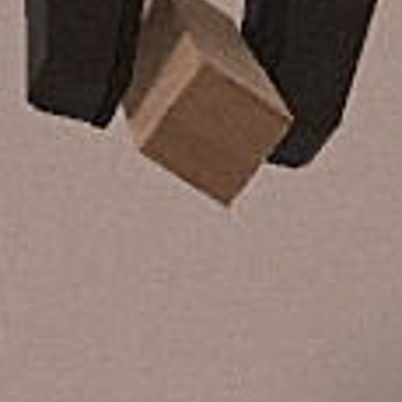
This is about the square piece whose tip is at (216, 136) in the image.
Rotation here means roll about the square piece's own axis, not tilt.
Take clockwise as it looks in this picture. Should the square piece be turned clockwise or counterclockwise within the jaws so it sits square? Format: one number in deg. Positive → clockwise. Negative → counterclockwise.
-20
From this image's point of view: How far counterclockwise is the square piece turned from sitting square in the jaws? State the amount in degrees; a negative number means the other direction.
-20
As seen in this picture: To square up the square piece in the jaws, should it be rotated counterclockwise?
Yes
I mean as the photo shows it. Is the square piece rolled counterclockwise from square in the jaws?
No
